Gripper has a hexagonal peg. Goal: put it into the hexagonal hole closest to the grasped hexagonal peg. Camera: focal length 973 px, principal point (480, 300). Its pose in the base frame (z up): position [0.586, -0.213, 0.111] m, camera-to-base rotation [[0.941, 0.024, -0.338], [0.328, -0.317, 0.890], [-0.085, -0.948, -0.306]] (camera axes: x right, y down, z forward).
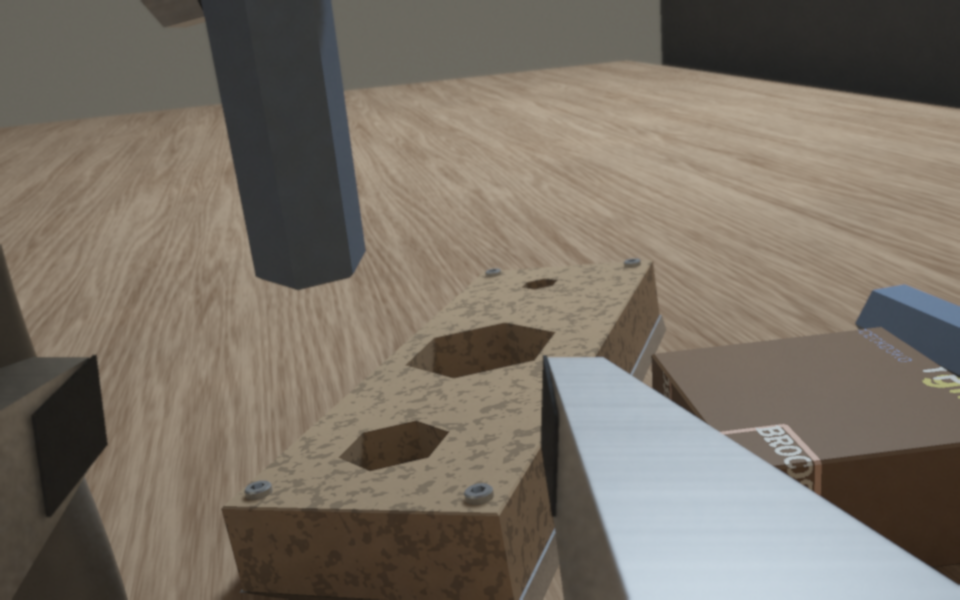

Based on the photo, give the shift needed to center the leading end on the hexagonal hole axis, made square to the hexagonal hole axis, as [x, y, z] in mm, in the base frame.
[3.0, 11.7, 0.3]

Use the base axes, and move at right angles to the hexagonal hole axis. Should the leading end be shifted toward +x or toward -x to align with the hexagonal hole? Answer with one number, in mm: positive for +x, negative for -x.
3.0

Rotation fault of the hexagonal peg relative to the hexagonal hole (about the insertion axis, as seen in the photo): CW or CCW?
CCW

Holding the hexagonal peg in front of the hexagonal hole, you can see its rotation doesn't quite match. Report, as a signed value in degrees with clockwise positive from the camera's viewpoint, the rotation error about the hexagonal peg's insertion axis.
-11 degrees

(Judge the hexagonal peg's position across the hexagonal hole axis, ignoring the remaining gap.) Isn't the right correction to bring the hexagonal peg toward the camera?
No

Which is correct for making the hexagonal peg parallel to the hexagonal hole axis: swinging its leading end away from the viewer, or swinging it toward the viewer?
toward

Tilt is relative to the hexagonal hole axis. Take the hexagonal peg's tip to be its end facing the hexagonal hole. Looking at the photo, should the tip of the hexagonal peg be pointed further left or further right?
It should be pointed further right.

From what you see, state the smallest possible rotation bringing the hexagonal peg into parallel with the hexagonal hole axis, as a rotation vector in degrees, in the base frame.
[-8, -8, -1]

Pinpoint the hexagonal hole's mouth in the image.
(394, 444)

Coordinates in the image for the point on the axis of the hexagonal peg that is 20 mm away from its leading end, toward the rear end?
(295, 166)

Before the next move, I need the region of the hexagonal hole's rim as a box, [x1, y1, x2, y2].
[341, 421, 447, 469]

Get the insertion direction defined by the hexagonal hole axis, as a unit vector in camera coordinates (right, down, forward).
[0.16, 0.95, 0.28]

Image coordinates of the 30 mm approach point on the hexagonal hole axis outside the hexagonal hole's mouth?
(366, 309)

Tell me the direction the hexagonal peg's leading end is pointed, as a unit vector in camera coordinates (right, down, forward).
[0.07, 0.89, 0.45]

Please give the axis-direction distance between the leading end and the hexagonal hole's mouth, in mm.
42.6 mm

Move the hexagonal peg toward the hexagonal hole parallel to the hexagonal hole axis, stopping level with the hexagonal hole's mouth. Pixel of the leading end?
(357, 470)
